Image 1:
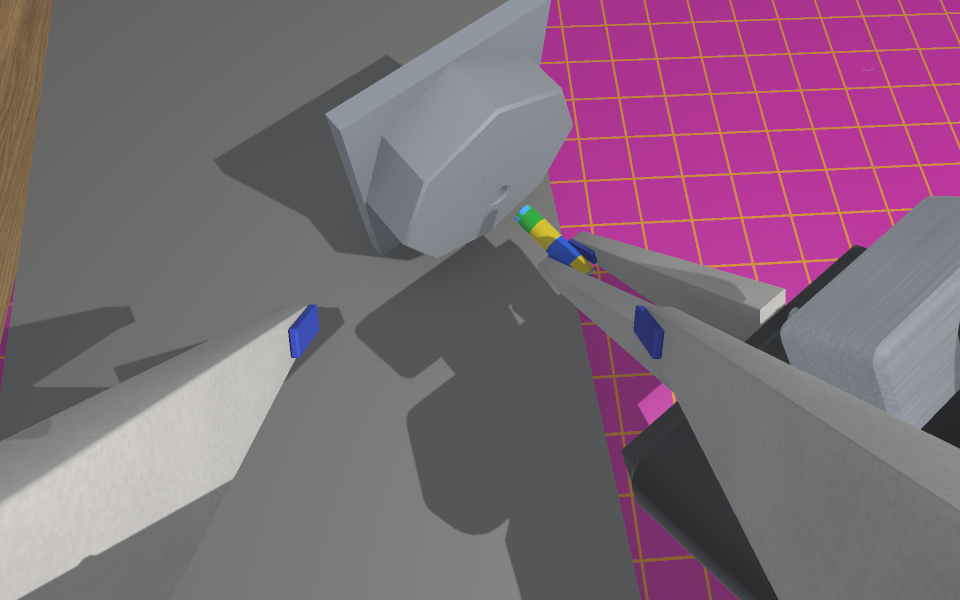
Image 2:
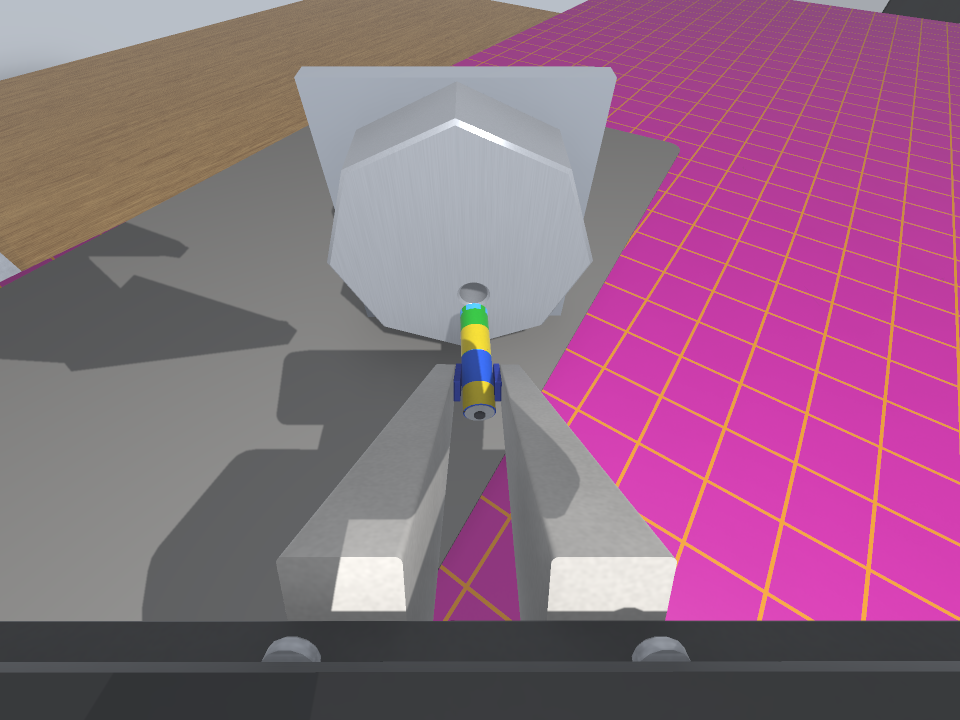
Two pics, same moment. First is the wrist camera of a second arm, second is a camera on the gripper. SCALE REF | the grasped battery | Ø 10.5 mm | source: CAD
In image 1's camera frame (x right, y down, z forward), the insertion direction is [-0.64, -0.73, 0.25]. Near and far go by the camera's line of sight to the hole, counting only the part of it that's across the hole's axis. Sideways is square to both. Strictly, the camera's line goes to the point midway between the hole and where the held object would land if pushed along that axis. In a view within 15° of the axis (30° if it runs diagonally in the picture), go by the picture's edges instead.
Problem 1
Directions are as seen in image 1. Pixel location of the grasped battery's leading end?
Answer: (522, 212)

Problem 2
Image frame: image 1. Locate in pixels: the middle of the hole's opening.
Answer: (499, 195)

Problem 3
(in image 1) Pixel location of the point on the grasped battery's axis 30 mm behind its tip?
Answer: (566, 255)

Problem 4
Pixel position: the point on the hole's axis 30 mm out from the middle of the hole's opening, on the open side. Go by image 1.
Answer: (539, 238)

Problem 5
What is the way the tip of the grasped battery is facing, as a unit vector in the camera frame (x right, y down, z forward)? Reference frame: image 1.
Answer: [-0.66, -0.71, 0.24]

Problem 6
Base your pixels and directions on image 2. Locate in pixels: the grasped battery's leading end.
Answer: (473, 312)

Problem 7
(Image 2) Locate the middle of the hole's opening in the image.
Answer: (473, 294)

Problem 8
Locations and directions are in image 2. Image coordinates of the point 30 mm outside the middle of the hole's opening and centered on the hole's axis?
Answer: (474, 351)

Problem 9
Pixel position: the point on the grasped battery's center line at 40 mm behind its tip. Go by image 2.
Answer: (478, 402)

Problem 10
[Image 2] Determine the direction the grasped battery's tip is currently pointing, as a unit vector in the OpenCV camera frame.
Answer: [-0.05, -0.80, 0.60]

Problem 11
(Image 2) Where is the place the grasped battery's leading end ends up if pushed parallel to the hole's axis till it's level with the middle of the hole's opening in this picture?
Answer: (473, 283)

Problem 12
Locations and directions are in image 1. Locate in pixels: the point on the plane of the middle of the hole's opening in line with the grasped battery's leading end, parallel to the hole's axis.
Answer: (500, 188)

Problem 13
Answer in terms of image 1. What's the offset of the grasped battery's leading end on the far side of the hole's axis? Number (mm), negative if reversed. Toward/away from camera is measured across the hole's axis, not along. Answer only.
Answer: -5.9

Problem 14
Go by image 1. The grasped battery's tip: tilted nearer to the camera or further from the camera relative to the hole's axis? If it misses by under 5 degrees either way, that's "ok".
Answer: ok

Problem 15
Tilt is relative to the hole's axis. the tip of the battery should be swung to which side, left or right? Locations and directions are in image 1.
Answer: right

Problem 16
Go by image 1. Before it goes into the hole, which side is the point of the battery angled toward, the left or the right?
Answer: It's angled toward the left.
